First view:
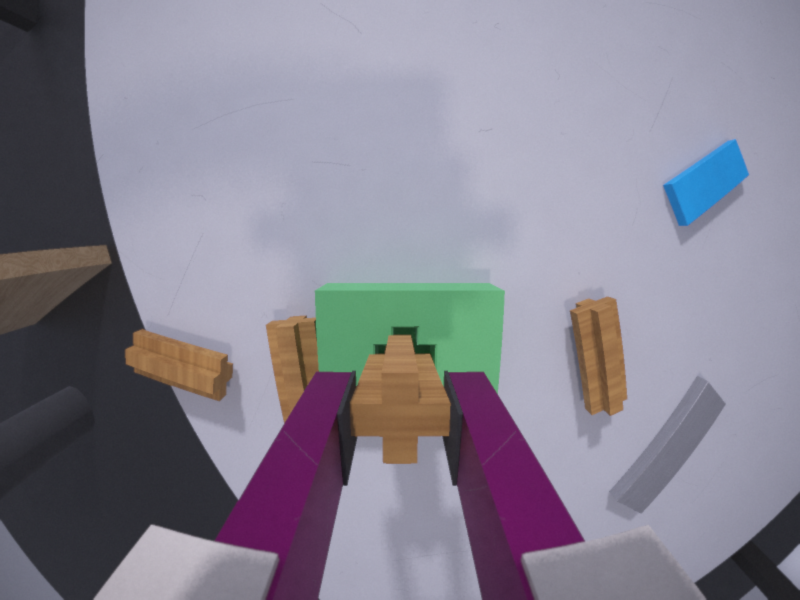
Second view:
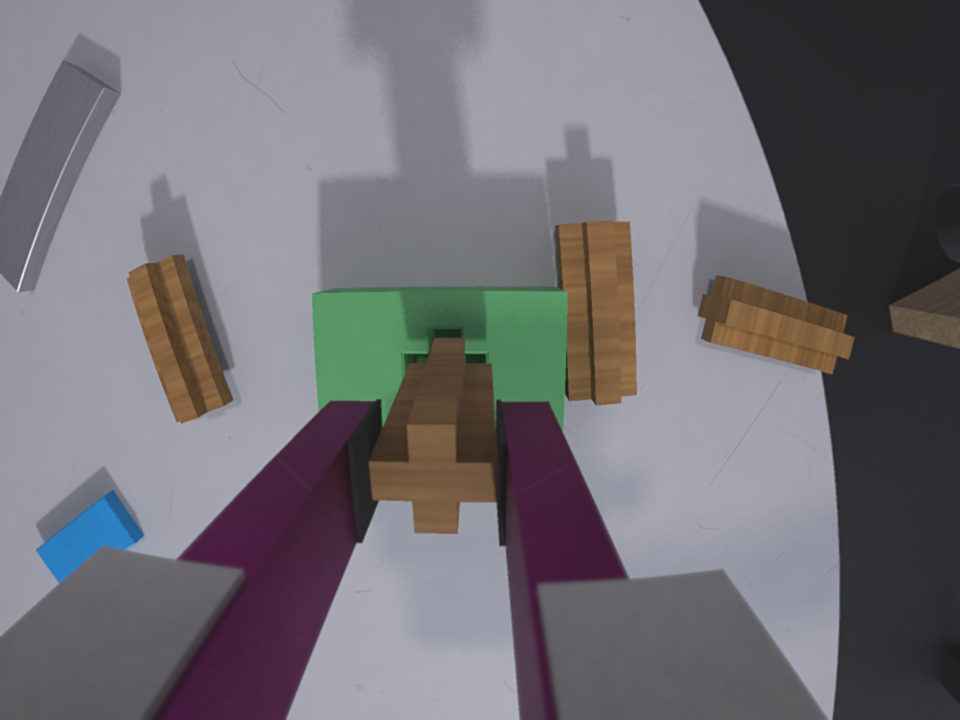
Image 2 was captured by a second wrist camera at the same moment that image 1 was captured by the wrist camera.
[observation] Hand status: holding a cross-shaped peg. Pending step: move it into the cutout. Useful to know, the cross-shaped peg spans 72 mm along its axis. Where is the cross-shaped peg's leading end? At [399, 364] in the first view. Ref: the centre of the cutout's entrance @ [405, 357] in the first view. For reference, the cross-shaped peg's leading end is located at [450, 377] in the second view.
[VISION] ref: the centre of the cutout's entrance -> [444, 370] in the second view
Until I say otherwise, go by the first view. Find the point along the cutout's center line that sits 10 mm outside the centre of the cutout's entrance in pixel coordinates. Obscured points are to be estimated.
[405, 363]
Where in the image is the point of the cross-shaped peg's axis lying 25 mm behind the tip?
[399, 378]
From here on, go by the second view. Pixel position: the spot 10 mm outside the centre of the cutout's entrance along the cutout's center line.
[443, 376]
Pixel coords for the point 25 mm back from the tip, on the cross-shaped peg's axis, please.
[446, 404]
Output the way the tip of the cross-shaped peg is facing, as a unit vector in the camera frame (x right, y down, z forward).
[0.00, -0.30, 0.95]
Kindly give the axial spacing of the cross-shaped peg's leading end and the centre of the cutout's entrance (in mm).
11.8 mm
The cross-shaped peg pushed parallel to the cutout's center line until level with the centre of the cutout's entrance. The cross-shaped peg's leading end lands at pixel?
[452, 370]
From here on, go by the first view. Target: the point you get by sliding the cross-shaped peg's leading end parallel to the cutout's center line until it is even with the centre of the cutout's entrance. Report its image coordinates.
[399, 357]
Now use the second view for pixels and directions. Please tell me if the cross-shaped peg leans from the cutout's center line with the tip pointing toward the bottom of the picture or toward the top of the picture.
up
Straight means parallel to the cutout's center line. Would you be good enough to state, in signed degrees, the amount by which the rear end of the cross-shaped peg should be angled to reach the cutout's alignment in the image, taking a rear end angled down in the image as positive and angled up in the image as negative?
-6.4°
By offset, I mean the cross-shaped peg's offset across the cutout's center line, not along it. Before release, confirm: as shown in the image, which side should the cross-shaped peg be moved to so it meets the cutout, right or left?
Left
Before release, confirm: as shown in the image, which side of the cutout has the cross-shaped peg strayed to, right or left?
Right
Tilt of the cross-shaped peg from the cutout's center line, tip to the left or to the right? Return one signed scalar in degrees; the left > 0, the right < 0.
-0.1
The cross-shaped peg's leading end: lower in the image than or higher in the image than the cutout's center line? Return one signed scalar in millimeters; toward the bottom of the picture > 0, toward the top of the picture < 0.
0.1
